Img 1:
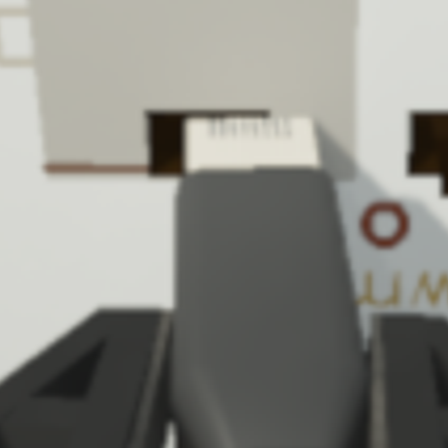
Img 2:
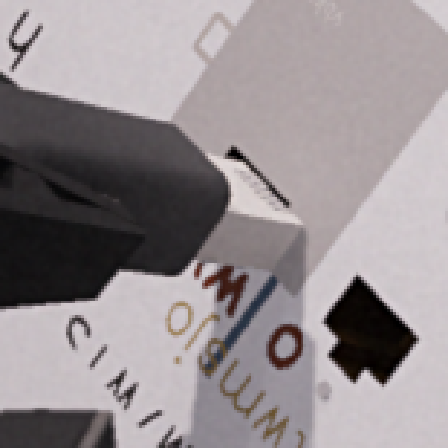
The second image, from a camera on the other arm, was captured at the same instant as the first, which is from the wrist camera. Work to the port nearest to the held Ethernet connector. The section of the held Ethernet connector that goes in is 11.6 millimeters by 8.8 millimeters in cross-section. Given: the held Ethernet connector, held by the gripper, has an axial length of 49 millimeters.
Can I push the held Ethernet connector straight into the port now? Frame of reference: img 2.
Not yet. Tilt the held Ethernet connector's tail end 5° toward the top of the picture and 4° away from the viewer, pivoting on its tip. Shift the held Ethernet connector 1.5 mm toward the top of the picture and 3.7 mm away from the viewer. Then push it straight in.

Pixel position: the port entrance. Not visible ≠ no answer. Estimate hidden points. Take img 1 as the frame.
(208,144)

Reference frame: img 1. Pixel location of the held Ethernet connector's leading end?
(249,148)

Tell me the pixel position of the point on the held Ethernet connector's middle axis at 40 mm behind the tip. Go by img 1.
(270,409)

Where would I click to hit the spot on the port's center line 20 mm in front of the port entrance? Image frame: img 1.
(189,242)

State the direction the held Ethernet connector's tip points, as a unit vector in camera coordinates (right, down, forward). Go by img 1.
[-0.06, -0.56, 0.83]

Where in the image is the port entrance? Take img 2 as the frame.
(244,197)

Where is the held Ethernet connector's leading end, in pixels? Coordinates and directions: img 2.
(258,216)

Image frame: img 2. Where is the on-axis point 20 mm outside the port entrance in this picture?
(124,154)

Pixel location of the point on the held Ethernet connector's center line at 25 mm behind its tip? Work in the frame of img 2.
(109,188)

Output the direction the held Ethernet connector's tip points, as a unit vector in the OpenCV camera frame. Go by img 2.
[0.47, 0.03, 0.88]

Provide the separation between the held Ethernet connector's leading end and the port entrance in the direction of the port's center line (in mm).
0.9 mm

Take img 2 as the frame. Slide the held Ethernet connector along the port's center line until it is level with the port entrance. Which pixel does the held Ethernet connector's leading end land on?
(263,218)

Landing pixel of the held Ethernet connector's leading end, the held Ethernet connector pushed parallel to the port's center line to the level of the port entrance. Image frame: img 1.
(249,145)
